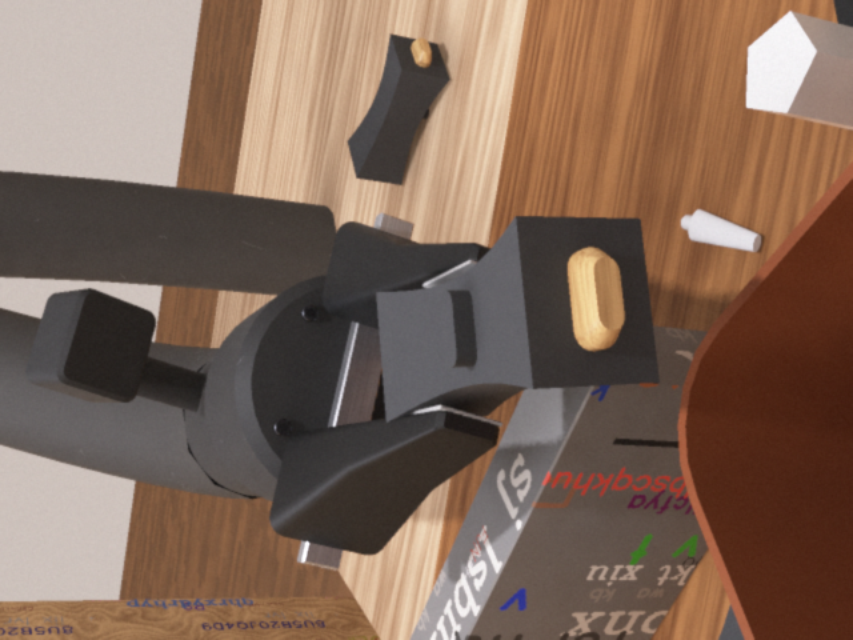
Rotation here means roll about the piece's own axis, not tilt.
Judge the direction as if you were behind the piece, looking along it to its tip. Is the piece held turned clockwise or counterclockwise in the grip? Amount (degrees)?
18 degrees clockwise
